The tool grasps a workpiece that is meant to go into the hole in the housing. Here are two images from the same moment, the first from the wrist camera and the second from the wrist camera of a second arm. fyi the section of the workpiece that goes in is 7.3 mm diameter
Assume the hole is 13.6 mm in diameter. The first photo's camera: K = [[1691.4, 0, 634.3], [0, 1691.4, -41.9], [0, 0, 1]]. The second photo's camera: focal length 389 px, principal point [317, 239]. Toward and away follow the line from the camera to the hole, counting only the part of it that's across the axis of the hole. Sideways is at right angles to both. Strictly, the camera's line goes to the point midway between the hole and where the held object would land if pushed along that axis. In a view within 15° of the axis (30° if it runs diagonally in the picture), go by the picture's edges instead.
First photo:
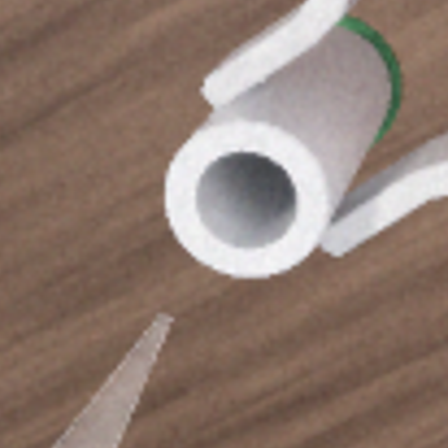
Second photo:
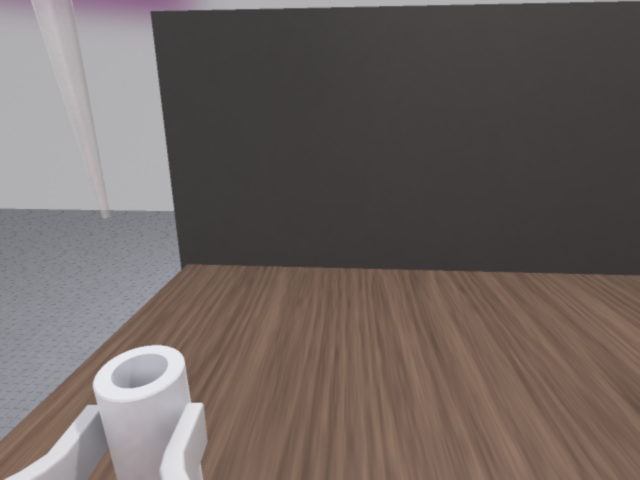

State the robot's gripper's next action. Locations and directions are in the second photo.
Tilt the workpiece's back end 2° right and 2° away from the camera, pivoting on its tip. Shift the workpiece 2 mm away from the camera. Then guide it straight in.
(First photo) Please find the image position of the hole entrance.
[246, 200]
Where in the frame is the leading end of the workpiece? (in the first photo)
[164, 320]
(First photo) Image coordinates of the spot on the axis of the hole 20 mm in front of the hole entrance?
[205, 259]
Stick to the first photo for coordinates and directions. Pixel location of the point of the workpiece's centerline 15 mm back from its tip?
[127, 381]
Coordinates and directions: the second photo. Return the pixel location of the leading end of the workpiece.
[106, 217]
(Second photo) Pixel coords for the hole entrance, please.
[140, 369]
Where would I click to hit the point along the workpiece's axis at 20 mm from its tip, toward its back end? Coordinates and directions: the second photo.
[82, 120]
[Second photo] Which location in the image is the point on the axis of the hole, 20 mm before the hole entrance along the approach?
[126, 301]
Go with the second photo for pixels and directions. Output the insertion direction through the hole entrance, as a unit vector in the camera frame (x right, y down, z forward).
[0.01, 0.94, 0.35]
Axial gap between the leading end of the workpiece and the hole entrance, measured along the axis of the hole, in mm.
42 mm
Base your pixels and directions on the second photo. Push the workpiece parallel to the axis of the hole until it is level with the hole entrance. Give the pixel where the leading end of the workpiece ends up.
[139, 375]
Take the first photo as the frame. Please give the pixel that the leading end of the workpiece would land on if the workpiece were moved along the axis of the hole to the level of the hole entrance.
[256, 186]
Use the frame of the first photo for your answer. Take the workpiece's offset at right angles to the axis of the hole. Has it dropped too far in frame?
No
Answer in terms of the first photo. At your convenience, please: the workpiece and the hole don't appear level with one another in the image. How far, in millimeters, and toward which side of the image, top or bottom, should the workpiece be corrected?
Toward the bottom, 2 mm
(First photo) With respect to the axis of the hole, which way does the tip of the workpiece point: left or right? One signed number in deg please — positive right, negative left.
-3
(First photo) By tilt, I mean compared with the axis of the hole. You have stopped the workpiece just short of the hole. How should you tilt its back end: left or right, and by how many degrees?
Left, 3°
